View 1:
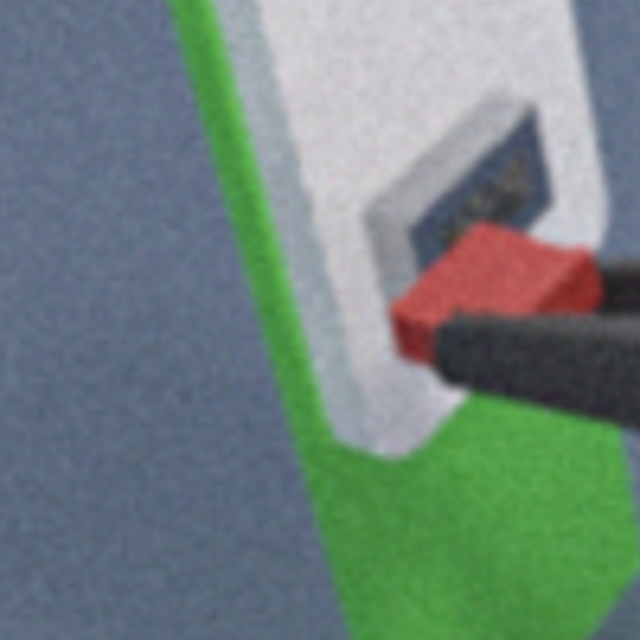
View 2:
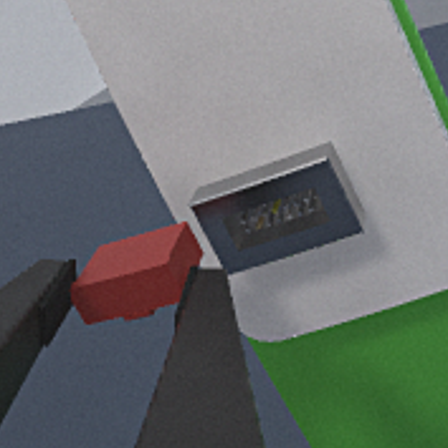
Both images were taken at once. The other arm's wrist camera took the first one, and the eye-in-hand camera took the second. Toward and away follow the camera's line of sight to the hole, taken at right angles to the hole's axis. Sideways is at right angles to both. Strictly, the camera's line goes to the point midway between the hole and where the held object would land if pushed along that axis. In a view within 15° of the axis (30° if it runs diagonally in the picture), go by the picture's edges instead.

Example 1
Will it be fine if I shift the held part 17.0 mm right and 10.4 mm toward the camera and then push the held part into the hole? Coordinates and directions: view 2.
Yes. It's already straight, so go ahead.
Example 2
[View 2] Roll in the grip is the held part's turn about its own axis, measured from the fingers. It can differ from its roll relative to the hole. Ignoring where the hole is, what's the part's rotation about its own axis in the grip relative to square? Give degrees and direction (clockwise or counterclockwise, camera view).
23° counterclockwise
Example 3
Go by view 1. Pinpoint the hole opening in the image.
(487, 213)
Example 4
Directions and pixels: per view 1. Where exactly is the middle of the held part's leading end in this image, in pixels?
(437, 289)
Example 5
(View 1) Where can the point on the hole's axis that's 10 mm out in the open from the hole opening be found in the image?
(557, 231)
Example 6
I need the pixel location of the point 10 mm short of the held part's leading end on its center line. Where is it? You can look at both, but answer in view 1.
(511, 311)
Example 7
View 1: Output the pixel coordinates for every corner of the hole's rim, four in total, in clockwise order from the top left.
(438, 231), (523, 149), (533, 197), (449, 280)
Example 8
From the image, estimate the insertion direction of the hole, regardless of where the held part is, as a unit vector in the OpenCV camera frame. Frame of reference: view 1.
[-0.88, -0.16, 0.45]
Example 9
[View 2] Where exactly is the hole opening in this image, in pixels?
(275, 220)
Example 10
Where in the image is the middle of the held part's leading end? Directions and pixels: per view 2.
(151, 249)
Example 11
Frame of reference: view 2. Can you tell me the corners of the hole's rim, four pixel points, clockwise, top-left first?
(221, 218), (314, 187), (330, 221), (238, 251)
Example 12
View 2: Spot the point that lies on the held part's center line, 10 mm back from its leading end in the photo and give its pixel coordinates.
(134, 279)
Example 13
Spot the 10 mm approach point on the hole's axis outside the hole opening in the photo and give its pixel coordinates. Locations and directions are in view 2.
(266, 248)
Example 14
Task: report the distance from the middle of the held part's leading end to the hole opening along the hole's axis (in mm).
8.0 mm
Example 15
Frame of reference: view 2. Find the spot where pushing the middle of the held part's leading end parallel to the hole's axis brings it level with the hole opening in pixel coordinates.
(163, 227)
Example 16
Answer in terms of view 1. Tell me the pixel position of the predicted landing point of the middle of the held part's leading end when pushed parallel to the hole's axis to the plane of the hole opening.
(379, 273)
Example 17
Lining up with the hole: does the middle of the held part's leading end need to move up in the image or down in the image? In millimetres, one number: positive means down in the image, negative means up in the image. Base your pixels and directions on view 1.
-9.6
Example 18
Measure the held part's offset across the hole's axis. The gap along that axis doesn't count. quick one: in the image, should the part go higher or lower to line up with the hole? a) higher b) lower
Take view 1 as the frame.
a
